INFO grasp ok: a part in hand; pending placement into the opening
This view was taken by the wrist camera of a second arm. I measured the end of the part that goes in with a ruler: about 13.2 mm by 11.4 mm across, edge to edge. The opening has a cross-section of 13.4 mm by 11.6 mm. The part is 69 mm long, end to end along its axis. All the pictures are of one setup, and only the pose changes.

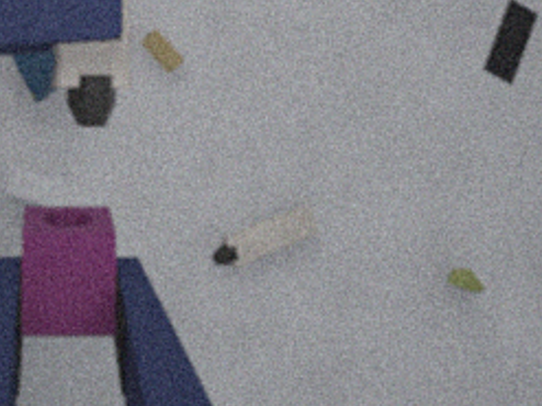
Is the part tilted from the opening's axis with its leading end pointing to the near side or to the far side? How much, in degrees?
near side, 11 degrees
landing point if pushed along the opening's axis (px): [91, 210]
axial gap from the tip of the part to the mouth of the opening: 22 mm

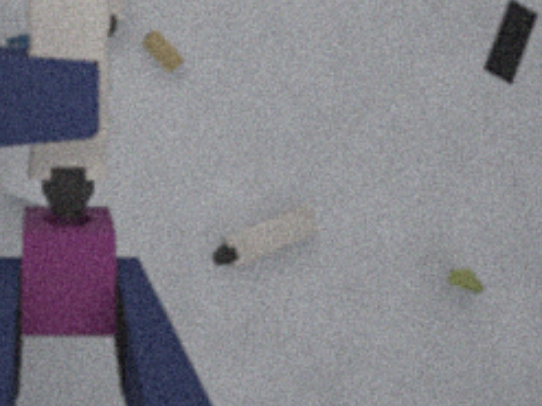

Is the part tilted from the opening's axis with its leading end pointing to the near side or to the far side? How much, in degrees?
0 degrees
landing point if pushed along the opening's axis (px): [67, 218]
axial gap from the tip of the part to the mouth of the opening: 1 mm

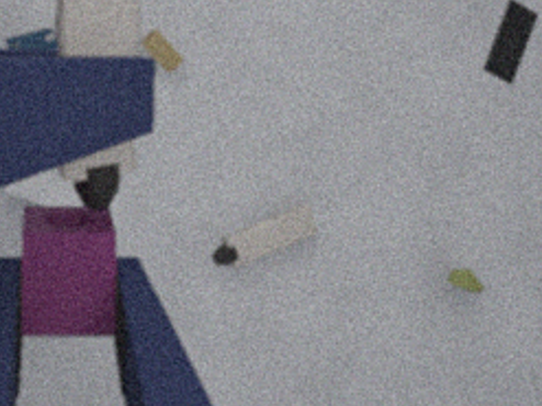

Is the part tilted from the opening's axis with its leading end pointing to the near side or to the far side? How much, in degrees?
far side, 13 degrees
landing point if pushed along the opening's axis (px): [97, 208]
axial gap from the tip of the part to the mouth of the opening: 1 mm

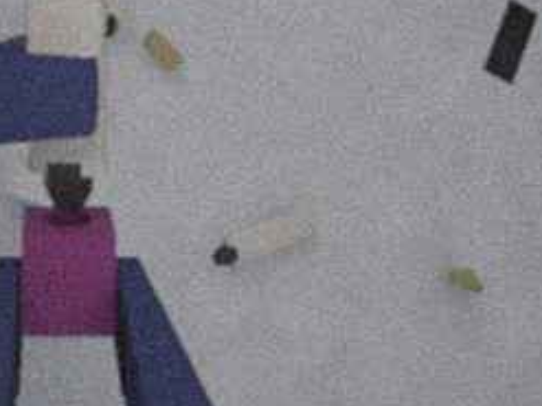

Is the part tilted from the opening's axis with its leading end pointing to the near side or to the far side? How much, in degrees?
far side, 1 degree
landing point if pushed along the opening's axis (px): [68, 216]
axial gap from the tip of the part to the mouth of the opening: 2 mm

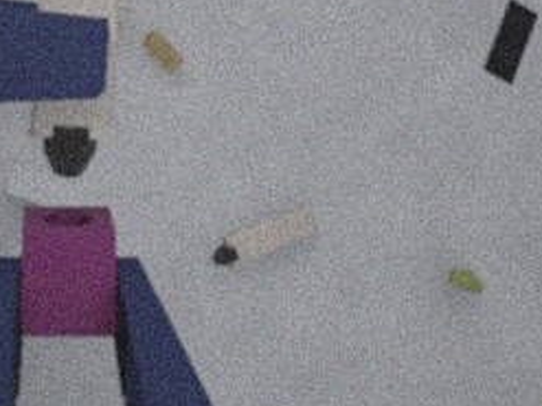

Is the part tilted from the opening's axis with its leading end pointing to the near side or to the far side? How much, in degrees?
far side, 3 degrees
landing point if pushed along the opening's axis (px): [67, 221]
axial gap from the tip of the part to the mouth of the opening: 12 mm

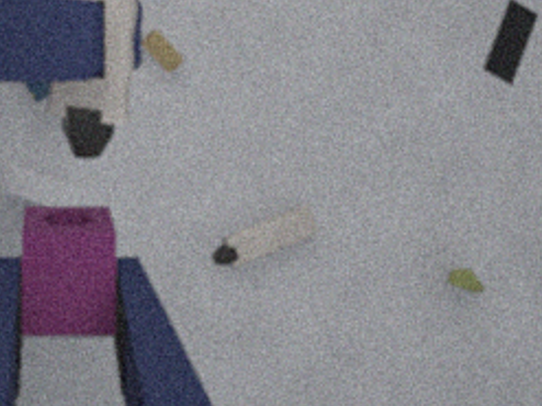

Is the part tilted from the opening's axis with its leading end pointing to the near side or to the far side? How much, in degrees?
far side, 6 degrees
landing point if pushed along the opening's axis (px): [85, 219]
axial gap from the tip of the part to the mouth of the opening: 16 mm

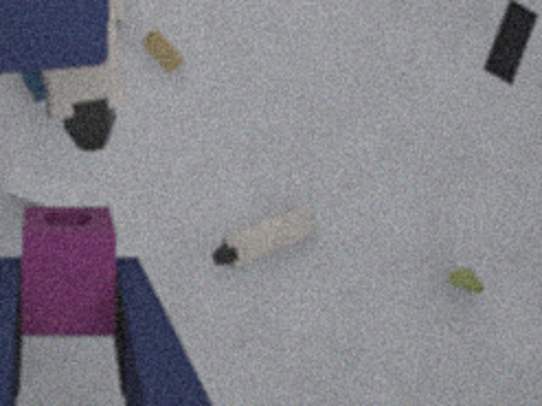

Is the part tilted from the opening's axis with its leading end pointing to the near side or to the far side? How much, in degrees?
far side, 6 degrees
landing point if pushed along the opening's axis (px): [92, 219]
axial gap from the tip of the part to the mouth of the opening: 18 mm
